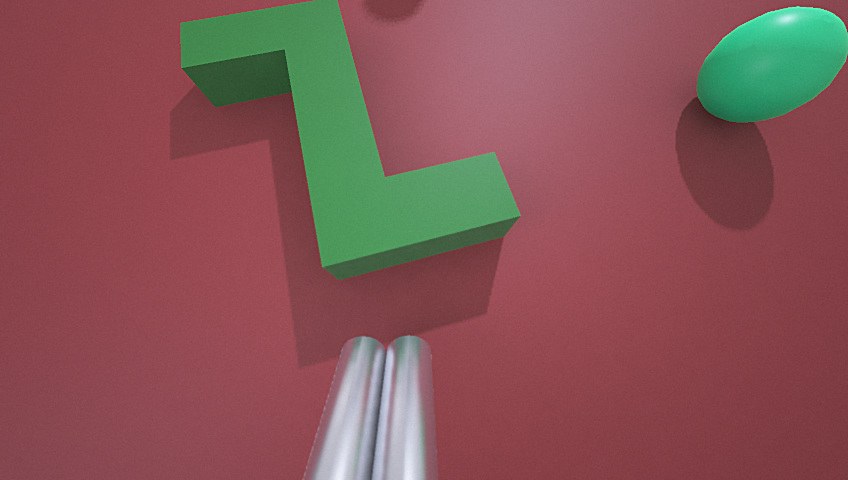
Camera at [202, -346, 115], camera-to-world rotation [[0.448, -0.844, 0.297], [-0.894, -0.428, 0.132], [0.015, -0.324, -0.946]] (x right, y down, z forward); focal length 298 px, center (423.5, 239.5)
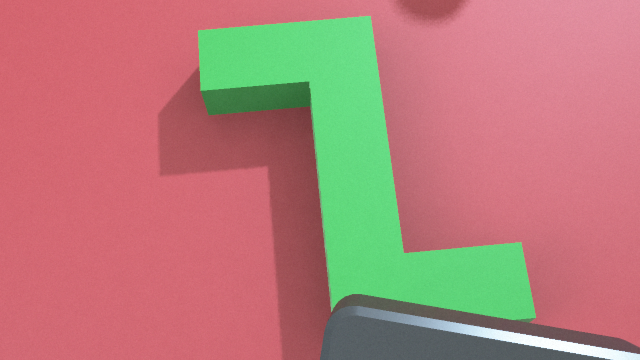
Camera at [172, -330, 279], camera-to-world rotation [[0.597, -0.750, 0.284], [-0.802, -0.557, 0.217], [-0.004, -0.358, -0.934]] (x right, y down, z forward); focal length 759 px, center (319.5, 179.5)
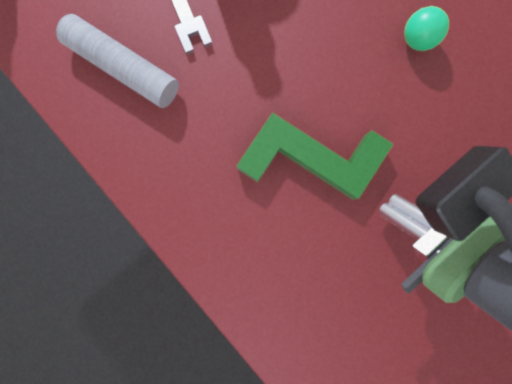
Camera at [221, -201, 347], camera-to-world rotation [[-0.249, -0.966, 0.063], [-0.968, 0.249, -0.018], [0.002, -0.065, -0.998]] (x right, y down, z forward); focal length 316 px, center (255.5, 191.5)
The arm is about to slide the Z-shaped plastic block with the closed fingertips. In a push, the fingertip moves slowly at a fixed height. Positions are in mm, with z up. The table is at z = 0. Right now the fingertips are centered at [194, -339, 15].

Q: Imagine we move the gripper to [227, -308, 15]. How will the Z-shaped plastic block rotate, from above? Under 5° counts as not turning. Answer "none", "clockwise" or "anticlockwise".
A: none

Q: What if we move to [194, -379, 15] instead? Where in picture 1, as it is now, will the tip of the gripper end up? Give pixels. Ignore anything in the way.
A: [504, 417]
